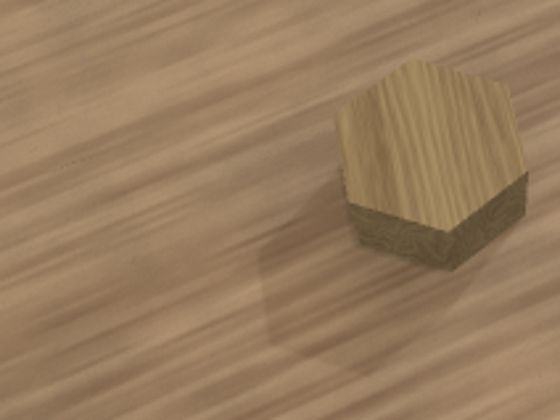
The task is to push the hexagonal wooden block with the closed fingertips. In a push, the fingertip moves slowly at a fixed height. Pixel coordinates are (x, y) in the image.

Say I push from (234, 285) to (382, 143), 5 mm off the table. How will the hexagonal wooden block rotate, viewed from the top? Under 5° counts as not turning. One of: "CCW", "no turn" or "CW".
CW
